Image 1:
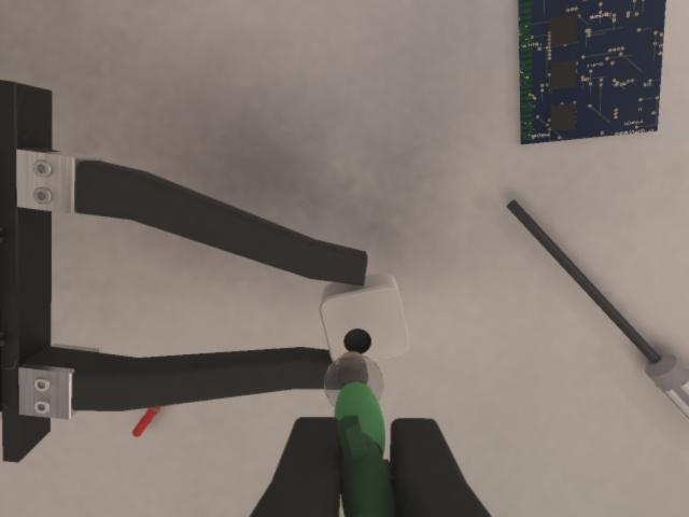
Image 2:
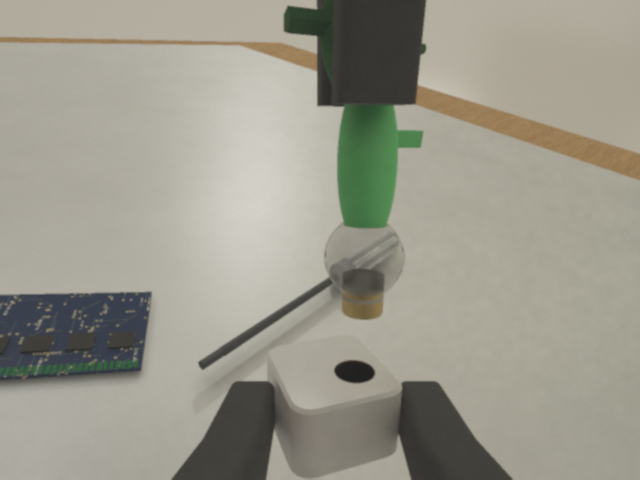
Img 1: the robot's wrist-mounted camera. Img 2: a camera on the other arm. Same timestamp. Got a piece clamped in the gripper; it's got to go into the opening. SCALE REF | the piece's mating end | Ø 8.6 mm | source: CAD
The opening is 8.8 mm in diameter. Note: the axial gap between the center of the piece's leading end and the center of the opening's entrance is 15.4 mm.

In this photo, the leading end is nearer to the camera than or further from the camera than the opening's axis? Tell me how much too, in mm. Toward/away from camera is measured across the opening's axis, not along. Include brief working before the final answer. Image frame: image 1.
Image 1: leading end at (351, 364), opening at (357, 341)
Image 2: leading end at (362, 312), opening at (354, 371)
Let g be the gap along the axis, d the offset away from image 1's camera, and s the offset to the right in image 1
s ≈ -2.0 mm
In image 1 it looks 6.6 mm out along the axis: 0.39 g + 0.92 d + 0.01 s = 6.6
In image 2 it looks 12.0 mm out along the axis: 0.84 g + 0.14 d + 0.52 s = 12.0
Solving: g = 15.4 mm, d = 0.7 mm
So: further, 0.7 mm

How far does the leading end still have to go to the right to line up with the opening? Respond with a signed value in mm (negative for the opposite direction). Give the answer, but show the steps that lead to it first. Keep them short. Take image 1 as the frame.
Leading end at (351, 364), opening at (357, 341)
Gap along the axis ≈ 15.4 mm
Pushed straight in, it lands at (351, 343)
Its miss has a component of 6.0 px to the left
Scale that way ≈ 3.02 px/mm
Offset = 6.0 / 3.02 = 2.0 mm
So: 2.0

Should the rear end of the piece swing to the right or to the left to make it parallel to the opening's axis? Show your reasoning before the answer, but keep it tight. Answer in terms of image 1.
Leading end at (351, 364)
50 mm back along its center line: (365, 479)
If it were straight, that would be at (351, 479)
The difference has a component of 13.8 px to the right
At about 5.15 px/mm, that's 13.8 / 5.15 = 2.7 mm
Its rear end leans asin(2.7 / 50) = 3° that way, so its leading end points to the left
So: left
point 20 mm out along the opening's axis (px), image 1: (358, 369)
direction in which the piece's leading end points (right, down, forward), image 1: [-0.04, -0.23, 0.97]
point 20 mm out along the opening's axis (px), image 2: (358, 288)
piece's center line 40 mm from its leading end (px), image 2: (368, 114)
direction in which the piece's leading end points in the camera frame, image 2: [-0.01, 0.97, 0.22]
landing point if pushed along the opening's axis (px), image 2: (359, 375)

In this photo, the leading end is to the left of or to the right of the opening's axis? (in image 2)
right

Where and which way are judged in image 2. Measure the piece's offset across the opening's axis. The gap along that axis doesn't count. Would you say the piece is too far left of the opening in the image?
No

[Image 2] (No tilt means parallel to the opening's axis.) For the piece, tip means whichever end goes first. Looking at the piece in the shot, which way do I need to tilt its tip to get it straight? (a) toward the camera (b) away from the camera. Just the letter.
b
